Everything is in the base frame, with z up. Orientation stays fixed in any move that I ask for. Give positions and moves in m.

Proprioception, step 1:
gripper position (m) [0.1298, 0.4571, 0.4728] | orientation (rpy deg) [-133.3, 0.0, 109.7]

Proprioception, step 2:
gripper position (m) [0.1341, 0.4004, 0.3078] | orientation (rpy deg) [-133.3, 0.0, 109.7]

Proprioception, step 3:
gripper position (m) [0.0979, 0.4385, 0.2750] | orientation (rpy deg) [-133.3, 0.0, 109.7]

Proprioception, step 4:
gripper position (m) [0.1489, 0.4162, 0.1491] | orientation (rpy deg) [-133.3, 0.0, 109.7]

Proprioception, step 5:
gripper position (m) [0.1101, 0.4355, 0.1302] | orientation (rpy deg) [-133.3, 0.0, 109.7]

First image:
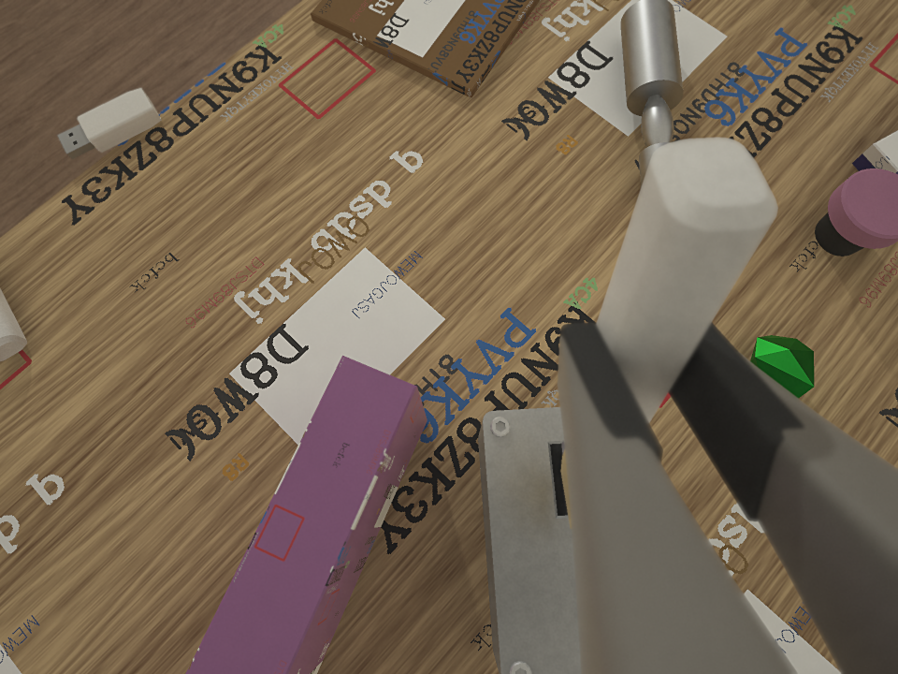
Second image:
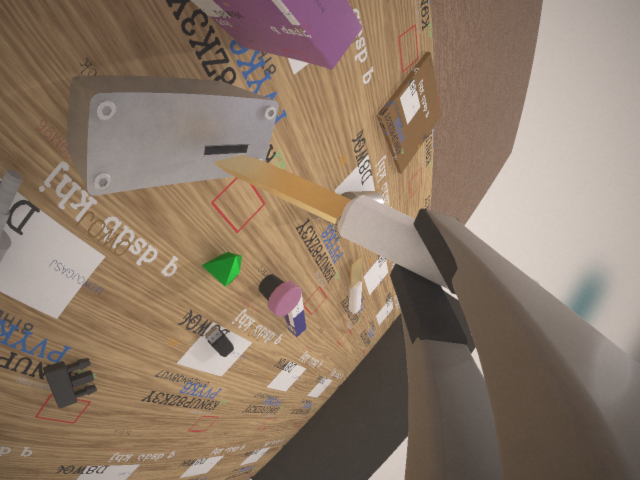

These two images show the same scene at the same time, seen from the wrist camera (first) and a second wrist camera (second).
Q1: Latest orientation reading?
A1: [-133.3, 0.0, 109.7]
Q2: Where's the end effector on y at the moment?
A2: 0.4355 m
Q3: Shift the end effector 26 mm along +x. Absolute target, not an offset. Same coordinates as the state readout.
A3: [0.1361, 0.4355, 0.1302]
